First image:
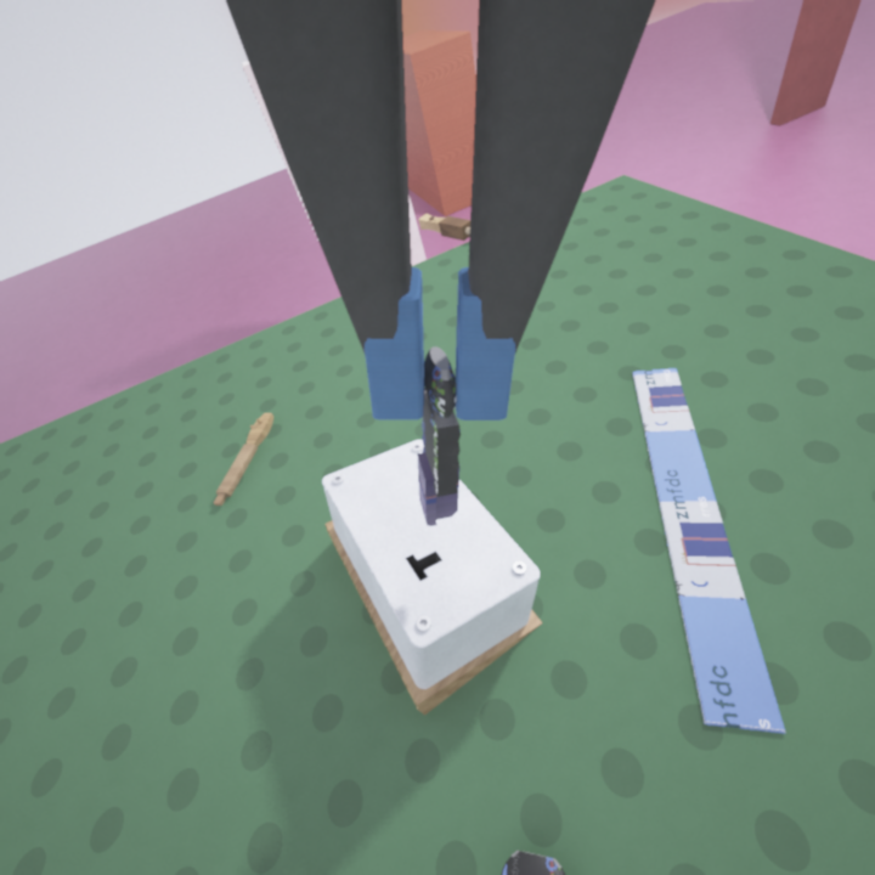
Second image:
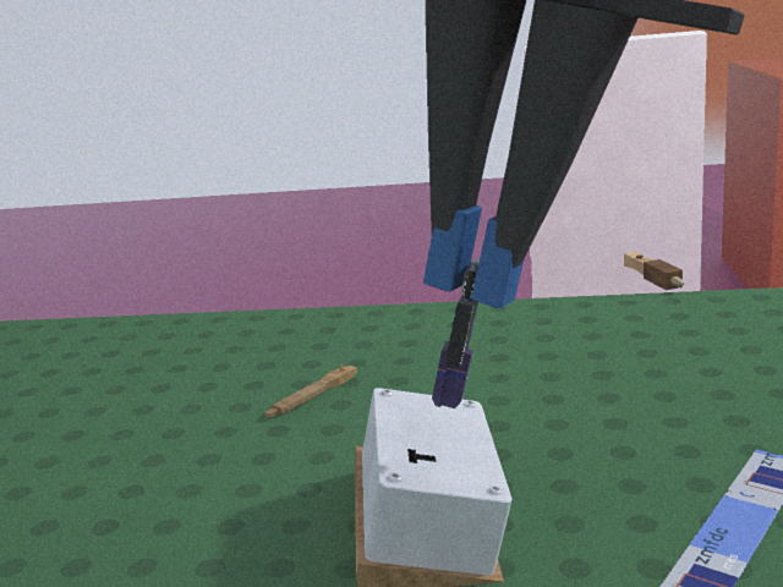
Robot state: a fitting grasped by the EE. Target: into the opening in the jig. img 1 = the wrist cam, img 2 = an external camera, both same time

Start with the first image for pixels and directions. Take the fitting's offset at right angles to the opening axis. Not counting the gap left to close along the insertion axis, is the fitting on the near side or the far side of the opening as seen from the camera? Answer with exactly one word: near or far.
far
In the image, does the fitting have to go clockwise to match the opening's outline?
No.
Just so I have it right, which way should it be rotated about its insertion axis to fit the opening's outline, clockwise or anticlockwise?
Anticlockwise
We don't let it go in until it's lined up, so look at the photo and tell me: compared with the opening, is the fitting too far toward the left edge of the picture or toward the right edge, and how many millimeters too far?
Toward the right edge, 5 mm
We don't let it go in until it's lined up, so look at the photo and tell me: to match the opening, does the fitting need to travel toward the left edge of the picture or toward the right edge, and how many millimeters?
Toward the left edge, 5 mm
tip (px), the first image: [439, 515]
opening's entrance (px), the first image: [426, 562]
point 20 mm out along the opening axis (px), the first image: [423, 522]
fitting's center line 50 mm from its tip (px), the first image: [439, 368]
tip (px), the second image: [446, 404]
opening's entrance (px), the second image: [422, 457]
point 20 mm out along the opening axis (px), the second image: [432, 406]
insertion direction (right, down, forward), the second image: [-0.16, 0.94, 0.30]
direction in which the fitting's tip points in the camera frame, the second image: [-0.17, 0.93, 0.33]
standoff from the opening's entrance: 0.022 m
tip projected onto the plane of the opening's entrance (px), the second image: [434, 461]
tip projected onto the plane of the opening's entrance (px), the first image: [440, 559]
